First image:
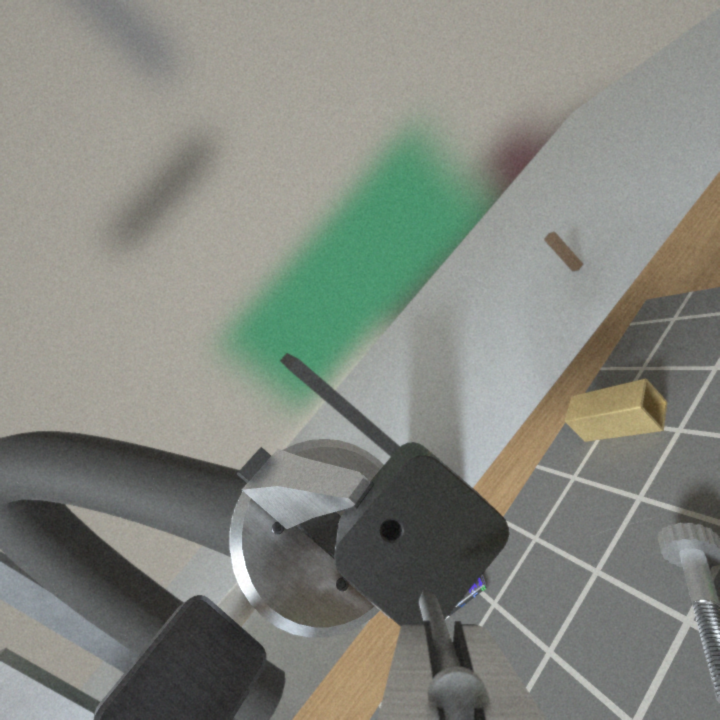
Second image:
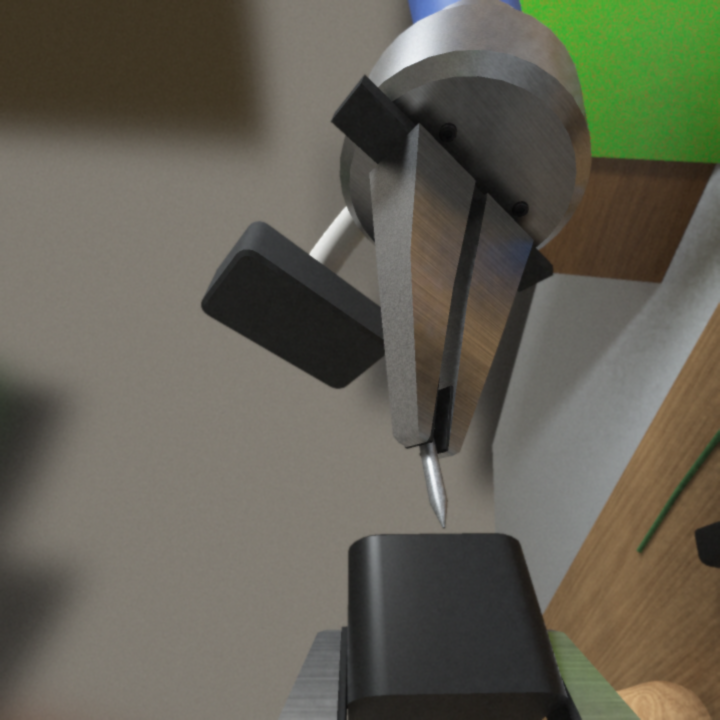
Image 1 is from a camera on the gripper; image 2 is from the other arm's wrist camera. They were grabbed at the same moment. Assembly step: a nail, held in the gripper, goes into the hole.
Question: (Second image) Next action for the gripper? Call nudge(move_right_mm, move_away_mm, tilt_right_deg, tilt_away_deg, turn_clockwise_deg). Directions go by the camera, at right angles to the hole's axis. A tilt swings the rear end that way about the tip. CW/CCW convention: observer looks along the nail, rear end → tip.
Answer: nudge(-10.5, 1.5, 2, 0, 0)
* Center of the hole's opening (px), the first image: (391, 530)
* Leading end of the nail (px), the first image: (424, 589)
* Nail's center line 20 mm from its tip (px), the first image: (443, 652)
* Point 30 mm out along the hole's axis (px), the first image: (408, 606)
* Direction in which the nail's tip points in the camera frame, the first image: [0.01, 0.07, 1.00]
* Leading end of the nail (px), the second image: (444, 527)
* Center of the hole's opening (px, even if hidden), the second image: (388, 573)
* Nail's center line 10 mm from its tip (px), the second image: (434, 479)
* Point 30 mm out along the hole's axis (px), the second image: (379, 434)
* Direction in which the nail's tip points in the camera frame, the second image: [0.04, 0.64, -0.76]
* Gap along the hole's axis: 6.4 mm
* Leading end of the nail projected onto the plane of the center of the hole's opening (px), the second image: (450, 564)
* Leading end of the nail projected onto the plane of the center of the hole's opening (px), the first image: (419, 574)
